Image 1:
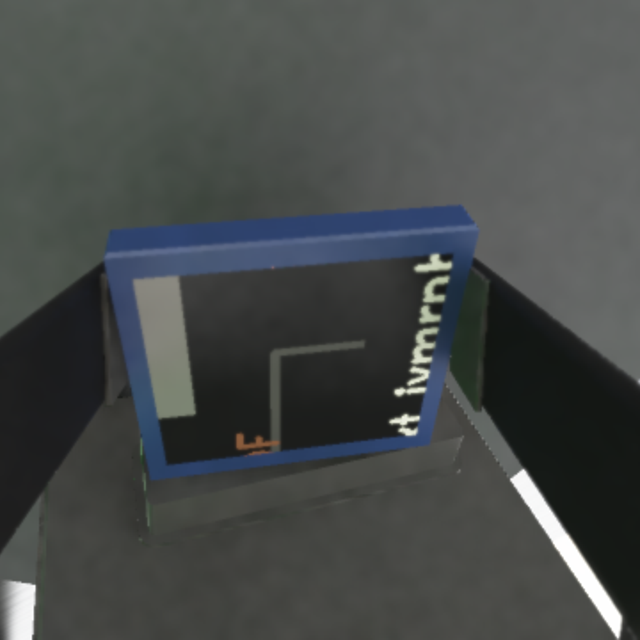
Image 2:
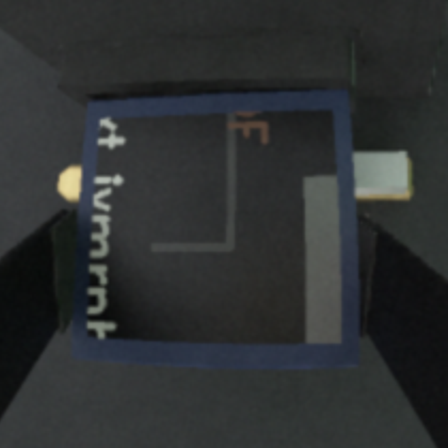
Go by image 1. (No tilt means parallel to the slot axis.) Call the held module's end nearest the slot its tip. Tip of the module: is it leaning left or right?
Right.
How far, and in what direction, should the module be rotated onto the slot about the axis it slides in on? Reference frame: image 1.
9 degrees counterclockwise
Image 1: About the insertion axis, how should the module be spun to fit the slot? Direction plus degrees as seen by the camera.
CCW 9°
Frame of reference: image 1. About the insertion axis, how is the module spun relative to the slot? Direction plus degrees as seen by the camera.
CW 9°
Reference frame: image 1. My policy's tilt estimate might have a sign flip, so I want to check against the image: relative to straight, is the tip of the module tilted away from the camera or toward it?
The tip is tilted away from the camera.
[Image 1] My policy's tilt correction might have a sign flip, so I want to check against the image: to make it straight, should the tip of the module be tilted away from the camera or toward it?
The tip should be tilted toward the camera.
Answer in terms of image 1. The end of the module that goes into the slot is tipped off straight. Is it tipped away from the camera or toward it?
away
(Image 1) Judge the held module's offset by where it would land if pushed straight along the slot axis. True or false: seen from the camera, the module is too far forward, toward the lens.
True
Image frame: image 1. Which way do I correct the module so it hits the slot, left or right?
right
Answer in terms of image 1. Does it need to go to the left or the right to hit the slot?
right
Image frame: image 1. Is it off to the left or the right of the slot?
left
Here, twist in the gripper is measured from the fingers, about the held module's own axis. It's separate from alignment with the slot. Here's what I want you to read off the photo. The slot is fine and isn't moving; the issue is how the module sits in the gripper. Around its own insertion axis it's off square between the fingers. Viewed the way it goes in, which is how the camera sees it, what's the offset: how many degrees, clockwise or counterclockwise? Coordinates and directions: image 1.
9 degrees counterclockwise
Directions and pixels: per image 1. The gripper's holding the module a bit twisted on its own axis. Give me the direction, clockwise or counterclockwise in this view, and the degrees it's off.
Counterclockwise, 9°
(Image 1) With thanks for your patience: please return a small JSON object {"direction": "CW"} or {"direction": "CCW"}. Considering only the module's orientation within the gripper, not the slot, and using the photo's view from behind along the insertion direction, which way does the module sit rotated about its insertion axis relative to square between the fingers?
{"direction": "CCW"}
